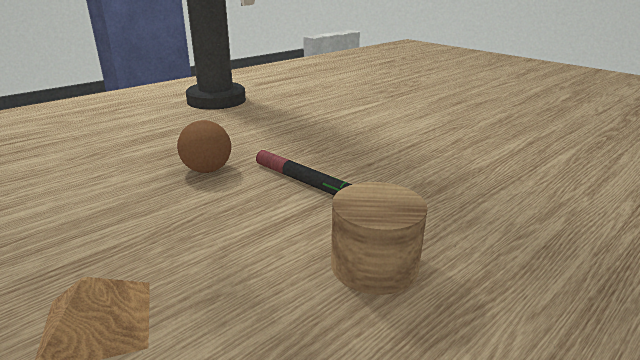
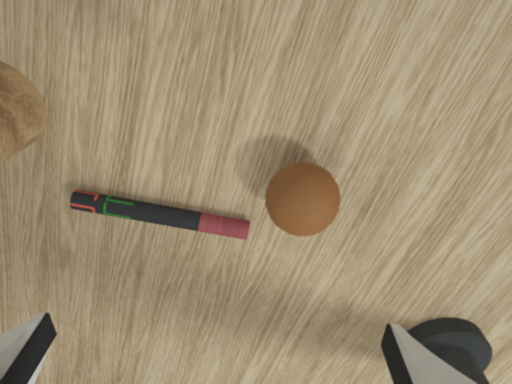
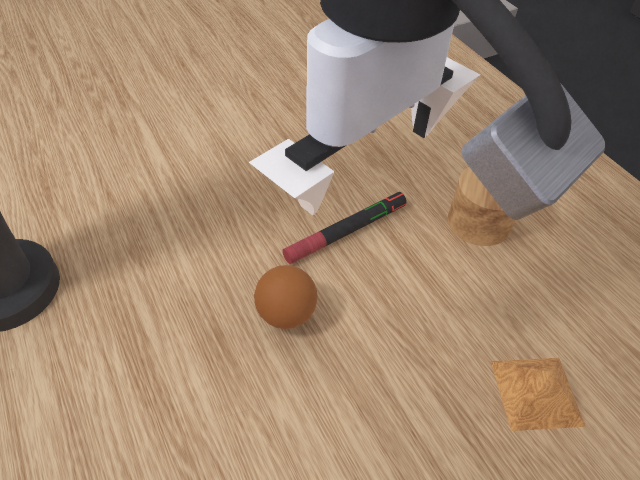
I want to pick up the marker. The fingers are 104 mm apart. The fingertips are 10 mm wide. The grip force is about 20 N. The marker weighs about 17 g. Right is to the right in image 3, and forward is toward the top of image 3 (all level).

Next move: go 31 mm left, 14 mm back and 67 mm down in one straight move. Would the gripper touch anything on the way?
No
